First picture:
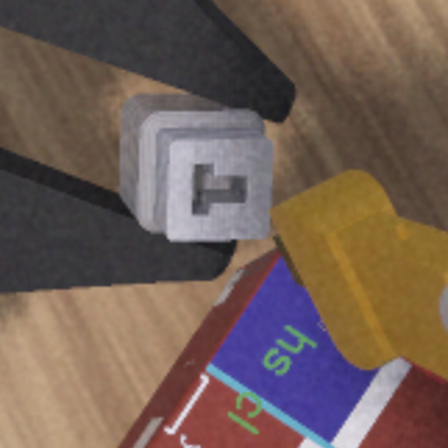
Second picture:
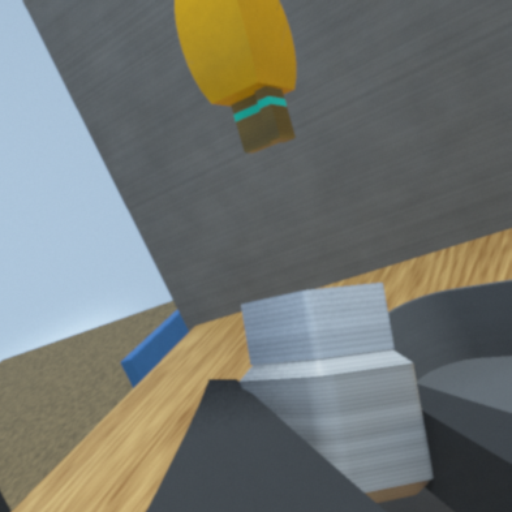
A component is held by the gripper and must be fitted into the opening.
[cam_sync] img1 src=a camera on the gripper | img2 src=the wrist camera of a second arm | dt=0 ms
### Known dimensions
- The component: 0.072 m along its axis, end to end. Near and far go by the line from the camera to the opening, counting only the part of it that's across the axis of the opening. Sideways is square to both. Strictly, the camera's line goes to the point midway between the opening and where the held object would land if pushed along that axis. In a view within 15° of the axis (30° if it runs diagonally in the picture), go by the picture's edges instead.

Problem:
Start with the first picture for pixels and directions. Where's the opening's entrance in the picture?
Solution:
(219, 190)

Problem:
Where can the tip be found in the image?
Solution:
(307, 247)

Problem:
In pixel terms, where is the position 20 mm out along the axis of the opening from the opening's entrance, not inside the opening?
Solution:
(268, 236)

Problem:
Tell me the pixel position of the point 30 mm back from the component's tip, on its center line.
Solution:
(420, 295)

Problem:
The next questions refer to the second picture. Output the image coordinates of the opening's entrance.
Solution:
(308, 293)

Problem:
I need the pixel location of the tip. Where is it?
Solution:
(267, 145)

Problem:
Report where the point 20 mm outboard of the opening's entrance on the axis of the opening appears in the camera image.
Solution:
(281, 132)

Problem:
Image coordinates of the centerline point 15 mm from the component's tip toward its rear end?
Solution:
(236, 34)

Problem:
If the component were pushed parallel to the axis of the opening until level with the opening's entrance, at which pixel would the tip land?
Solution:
(293, 298)

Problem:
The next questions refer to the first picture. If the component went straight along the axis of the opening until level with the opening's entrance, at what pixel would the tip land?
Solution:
(255, 200)

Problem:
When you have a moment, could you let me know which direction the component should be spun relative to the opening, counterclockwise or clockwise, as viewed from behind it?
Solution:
Clockwise

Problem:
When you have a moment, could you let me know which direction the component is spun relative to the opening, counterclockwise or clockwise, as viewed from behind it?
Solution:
Counterclockwise

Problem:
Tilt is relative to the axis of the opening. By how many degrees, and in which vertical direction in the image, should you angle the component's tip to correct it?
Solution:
8.0° up

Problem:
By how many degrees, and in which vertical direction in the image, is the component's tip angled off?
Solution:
8.0° down

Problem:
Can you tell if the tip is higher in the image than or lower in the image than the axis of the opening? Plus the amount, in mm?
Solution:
Lower, 1.1 mm

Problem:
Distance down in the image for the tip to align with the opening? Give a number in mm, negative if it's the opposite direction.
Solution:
-1.1

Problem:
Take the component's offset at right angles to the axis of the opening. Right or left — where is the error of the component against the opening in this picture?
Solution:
Right

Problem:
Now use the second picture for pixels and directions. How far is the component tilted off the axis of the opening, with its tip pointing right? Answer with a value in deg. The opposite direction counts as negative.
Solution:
5.7

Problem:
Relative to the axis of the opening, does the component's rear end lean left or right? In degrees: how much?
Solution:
Left, 5.7°
